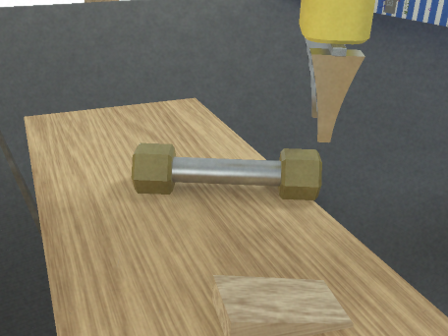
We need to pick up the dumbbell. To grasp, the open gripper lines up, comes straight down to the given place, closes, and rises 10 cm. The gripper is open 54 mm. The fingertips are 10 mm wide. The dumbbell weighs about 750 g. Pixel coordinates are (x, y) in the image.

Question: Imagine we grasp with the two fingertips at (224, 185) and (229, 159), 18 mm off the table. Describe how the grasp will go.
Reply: It's held firmly, and lifts cleanly.
